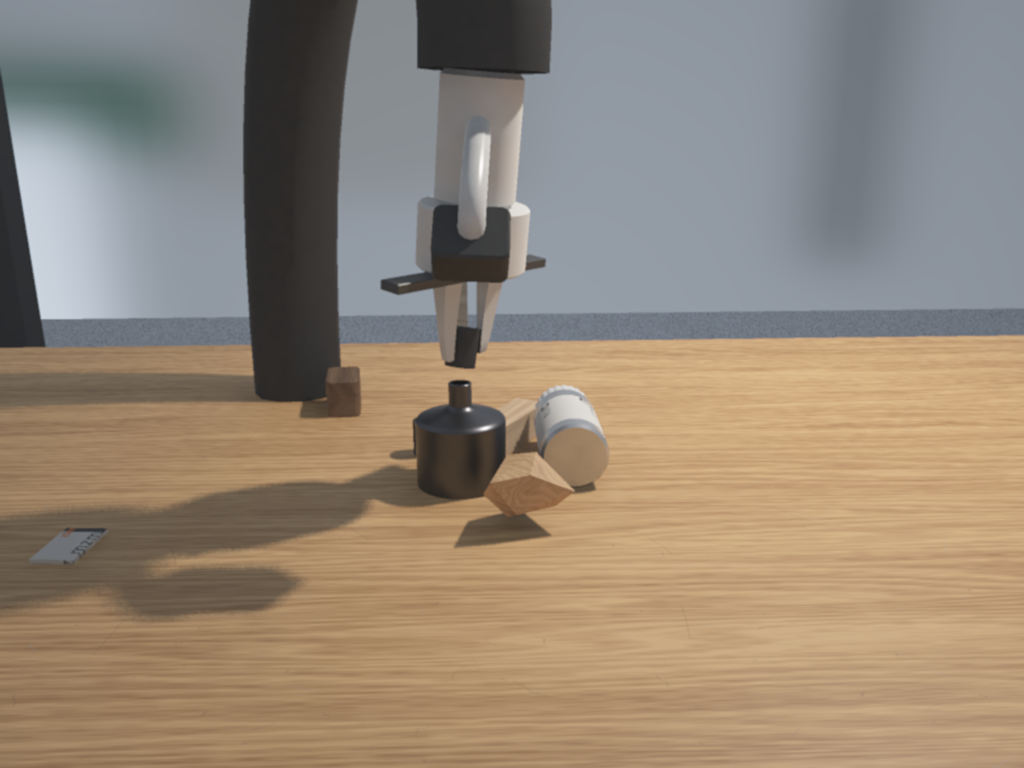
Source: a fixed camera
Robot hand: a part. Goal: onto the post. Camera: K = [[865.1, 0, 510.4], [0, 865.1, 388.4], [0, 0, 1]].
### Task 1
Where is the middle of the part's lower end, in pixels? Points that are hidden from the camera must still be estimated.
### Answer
[459, 366]
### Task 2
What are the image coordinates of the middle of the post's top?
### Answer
[459, 382]
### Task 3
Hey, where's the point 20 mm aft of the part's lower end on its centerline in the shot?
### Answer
[463, 335]
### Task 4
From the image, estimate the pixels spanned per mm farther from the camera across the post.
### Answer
0.4
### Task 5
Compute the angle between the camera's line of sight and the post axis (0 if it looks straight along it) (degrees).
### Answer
74°
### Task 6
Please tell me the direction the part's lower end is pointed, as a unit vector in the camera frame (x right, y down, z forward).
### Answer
[-0.12, 0.98, 0.13]
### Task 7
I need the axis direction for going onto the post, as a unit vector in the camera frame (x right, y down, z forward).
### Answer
[0.00, 0.96, 0.29]
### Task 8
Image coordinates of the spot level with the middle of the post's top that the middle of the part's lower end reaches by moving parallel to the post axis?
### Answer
[460, 382]
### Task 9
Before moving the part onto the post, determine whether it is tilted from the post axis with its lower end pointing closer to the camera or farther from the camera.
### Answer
Closer
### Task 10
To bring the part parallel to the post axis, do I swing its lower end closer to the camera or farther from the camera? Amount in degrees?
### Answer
Farther, 9°
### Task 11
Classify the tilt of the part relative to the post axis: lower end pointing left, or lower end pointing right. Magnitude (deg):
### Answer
Left, 8°
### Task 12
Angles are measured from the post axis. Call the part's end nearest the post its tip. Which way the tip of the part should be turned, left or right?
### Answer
It should be turned to the right.
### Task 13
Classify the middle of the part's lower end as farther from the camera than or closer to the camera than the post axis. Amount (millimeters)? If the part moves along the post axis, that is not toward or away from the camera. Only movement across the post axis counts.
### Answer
Hard to tell from this view: probably between 2.0 mm closer and 8.0 mm farther. I'd look again from closer, or from another side.
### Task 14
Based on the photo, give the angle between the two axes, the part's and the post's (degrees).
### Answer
12°
